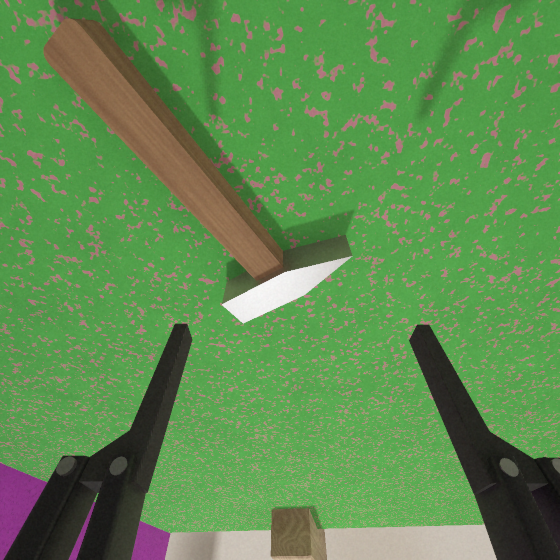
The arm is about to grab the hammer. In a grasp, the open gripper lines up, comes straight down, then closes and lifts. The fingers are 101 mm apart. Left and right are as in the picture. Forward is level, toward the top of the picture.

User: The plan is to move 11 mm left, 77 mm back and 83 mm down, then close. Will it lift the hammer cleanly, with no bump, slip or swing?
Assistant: No.

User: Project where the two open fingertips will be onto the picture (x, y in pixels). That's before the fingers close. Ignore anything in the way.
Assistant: (219, 311) and (338, 312)

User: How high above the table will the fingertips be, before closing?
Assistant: 9 mm

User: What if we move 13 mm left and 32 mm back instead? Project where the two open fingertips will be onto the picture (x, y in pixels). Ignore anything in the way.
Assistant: (178, 370) and (369, 371)

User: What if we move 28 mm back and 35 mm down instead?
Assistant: (213, 315) and (378, 315)

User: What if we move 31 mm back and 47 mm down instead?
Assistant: (217, 304) and (372, 305)

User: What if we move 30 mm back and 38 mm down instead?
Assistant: (214, 314) and (376, 314)
